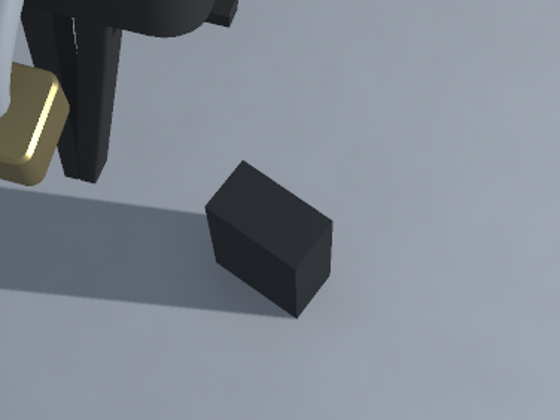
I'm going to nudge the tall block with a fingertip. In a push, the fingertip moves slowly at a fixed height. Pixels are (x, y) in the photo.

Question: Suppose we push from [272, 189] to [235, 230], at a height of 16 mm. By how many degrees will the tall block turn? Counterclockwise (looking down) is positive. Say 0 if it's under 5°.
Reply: 31
